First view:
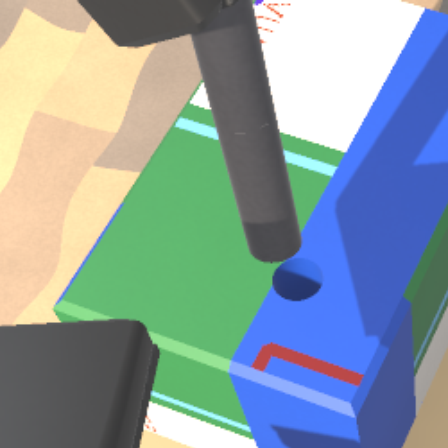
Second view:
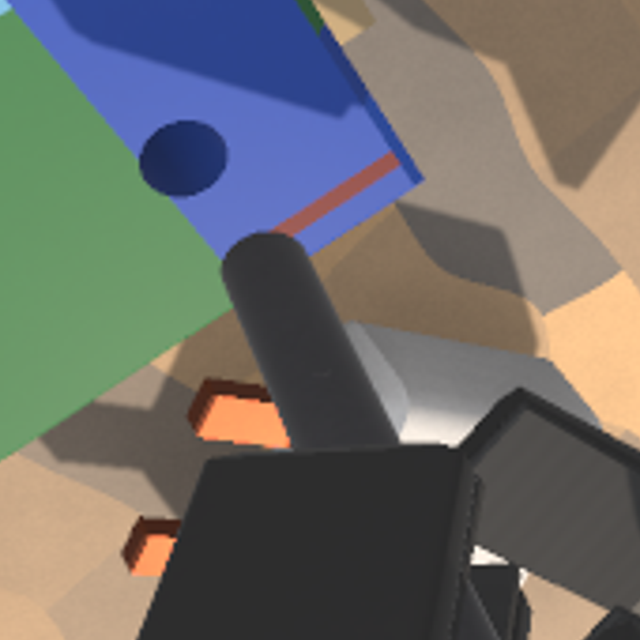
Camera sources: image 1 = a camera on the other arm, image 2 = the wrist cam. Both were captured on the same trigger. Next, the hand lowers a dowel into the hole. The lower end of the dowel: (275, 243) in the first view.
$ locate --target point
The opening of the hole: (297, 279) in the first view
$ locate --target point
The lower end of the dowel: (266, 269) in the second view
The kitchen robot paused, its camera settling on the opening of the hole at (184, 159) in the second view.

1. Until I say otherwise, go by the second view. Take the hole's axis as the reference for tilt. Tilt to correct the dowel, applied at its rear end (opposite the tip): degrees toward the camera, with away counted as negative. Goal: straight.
-7°
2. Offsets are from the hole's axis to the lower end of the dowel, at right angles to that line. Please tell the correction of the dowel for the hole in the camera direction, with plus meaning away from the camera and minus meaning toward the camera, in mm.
-3.3 mm
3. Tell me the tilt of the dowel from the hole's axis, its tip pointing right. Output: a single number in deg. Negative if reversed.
+6
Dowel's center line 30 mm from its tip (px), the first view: (224, 32)
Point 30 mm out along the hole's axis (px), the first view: (264, 128)
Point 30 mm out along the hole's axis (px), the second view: (331, 371)
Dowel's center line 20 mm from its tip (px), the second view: (331, 412)
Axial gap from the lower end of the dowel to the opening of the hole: 12.8 mm
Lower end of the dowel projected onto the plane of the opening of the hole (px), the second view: (208, 186)
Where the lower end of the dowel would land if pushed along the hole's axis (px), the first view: (288, 298)
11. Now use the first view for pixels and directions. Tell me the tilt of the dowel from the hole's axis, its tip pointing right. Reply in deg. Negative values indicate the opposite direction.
0
